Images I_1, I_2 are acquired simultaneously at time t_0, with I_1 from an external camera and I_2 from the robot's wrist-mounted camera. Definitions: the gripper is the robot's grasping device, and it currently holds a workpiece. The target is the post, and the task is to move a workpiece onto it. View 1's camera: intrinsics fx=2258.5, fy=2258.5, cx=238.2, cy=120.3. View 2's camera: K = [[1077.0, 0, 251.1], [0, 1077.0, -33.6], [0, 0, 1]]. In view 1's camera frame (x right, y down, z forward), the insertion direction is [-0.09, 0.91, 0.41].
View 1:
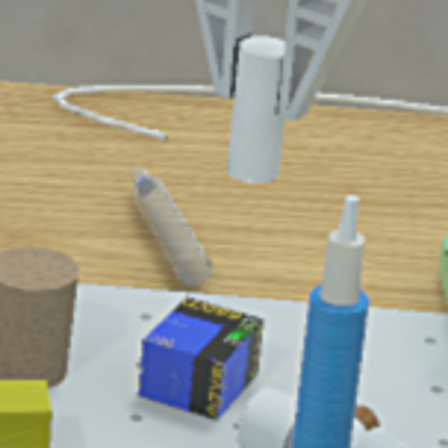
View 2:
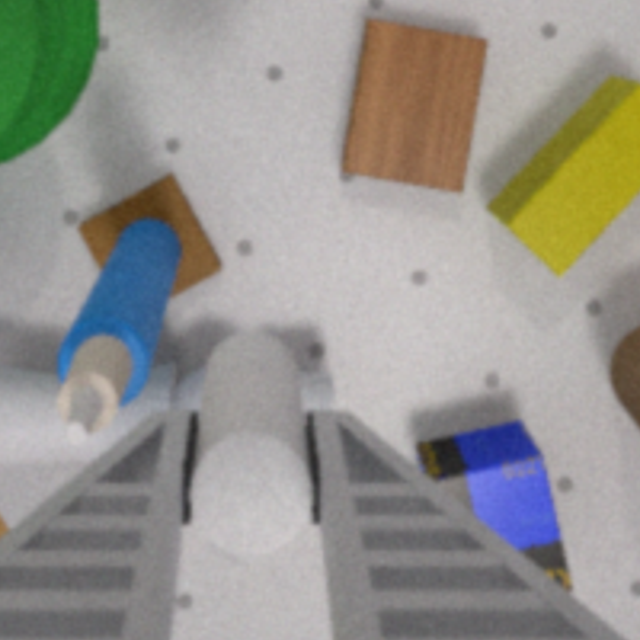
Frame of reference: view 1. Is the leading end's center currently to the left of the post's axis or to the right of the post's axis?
Left
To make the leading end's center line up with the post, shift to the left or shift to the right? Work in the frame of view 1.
Right
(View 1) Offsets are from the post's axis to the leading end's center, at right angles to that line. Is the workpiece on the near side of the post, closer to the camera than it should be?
No
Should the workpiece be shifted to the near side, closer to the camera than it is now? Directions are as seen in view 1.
Yes
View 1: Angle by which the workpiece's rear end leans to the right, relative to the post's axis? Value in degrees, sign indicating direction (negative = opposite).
0.5
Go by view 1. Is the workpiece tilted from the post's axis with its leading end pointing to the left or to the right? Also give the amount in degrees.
0.5° left
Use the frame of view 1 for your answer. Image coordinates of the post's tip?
[351, 198]
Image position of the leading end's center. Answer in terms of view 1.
[252, 172]
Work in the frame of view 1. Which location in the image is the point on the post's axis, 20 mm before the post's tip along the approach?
[361, 123]
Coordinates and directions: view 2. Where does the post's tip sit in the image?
[75, 433]
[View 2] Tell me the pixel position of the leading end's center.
[251, 377]
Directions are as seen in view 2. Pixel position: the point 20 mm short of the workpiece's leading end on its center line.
[251, 441]
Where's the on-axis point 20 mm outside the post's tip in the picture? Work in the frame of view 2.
[47, 502]
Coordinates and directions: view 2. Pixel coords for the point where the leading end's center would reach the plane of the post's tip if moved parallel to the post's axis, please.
[251, 374]
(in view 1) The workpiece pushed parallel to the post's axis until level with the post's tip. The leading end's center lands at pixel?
[252, 176]
